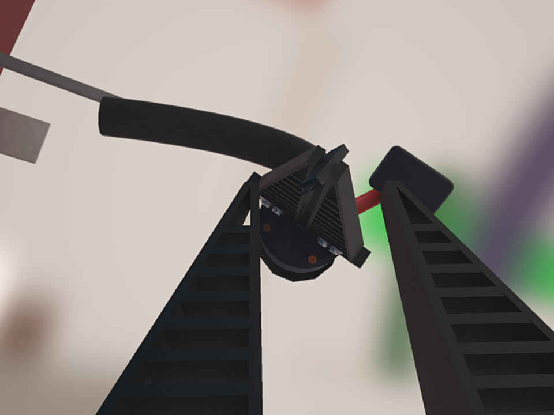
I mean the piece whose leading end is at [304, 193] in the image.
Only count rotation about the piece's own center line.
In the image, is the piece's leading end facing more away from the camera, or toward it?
toward
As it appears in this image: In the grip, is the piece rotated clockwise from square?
yes
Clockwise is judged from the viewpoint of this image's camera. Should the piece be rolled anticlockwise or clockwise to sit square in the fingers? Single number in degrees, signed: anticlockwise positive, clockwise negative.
+25
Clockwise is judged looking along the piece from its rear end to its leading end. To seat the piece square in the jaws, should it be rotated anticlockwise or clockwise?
clockwise
